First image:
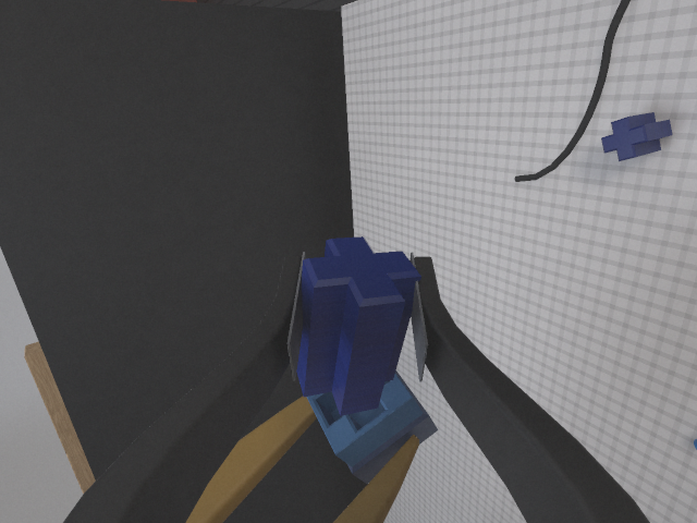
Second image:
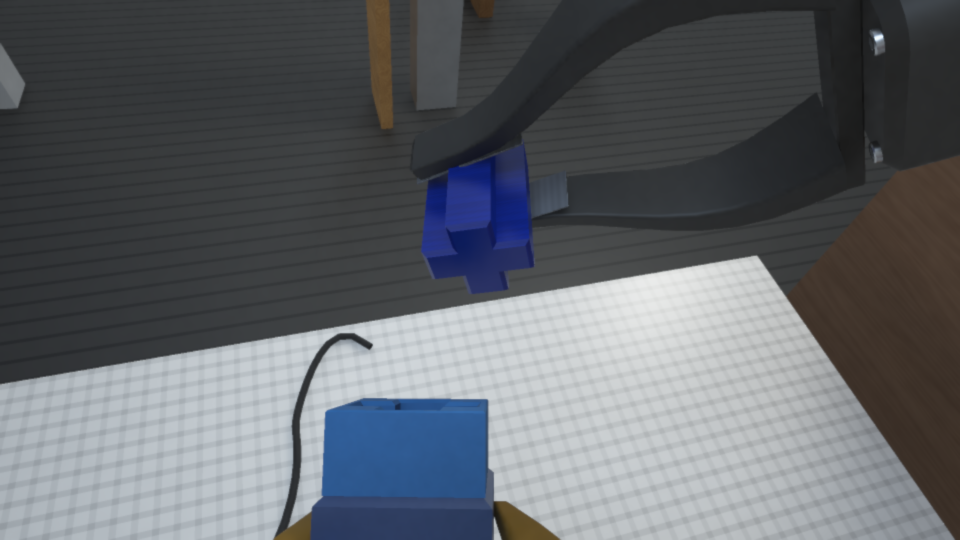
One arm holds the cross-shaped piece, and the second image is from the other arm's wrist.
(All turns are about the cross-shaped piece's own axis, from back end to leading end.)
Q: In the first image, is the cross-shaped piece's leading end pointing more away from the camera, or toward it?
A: away

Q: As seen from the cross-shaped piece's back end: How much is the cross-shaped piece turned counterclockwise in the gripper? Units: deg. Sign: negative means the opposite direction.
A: 19.3

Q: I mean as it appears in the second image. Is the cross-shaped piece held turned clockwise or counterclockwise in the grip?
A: clockwise

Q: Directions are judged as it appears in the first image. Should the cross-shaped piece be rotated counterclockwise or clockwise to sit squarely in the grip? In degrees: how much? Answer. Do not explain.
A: clockwise, 19.3°

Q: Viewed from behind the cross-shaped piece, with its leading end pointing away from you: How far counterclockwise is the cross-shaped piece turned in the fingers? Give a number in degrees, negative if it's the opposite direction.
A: 19.3
